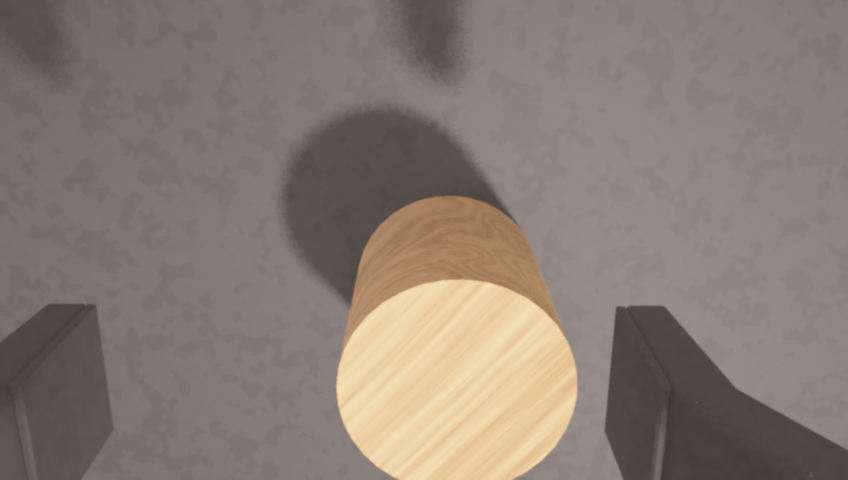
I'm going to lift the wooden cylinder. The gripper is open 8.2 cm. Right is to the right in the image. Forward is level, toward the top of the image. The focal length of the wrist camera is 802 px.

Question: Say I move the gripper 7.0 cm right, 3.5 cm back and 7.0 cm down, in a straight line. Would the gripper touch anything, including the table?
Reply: Yes.

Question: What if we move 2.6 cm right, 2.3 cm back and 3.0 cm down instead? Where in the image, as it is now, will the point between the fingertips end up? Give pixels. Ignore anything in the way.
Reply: (497, 395)

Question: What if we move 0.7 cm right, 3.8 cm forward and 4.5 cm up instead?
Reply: (390, 239)

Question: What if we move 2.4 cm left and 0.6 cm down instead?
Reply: (216, 352)

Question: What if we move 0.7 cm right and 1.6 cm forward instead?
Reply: (399, 280)

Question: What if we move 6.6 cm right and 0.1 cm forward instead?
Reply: (765, 360)

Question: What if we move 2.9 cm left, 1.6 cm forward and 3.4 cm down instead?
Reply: (221, 215)

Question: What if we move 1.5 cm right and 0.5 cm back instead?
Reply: (452, 394)

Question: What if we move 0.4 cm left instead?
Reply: (333, 369)
